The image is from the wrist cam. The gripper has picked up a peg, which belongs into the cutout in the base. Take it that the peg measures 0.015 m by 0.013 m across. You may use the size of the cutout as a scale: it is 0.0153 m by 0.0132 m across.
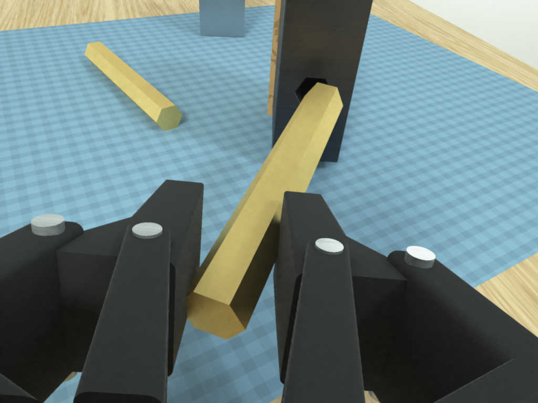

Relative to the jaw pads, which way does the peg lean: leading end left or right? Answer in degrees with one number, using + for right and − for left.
18
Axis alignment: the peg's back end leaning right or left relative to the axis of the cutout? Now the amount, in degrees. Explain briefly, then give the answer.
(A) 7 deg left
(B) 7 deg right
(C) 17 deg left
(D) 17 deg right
Leading end at [323, 100]
50 mm back along its center line: [284, 175]
If it were straight, that would be at [339, 183]
The difference has a component of 52.6 px left
At about 3.51 px/mm, that's 52.6 / 3.51 = 15.0 mm
Its back end leans asin(15.0 / 50) = 17° that way, so its leading end points right
=> C
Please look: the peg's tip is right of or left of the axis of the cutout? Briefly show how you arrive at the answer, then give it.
Leading end at [323, 100], cutout at [313, 93]
Gap along the axis ≈ 15.4 mm
Pushed straight in, it lands at [320, 82]
Its miss has a component of 8.7 px right
Scale that way ≈ 2.47 px/mm
Offset = 8.7 / 2.47 = 3.5 mm
=> right
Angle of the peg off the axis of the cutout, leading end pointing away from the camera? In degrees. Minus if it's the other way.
5
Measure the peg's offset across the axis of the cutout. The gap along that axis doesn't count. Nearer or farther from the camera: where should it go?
farther
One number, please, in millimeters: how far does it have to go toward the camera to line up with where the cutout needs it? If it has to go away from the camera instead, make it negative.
-4.1 mm
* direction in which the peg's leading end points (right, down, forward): [0.32, -0.61, 0.72]
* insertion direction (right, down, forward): [0.01, -0.66, 0.75]
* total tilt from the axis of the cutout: 18 deg
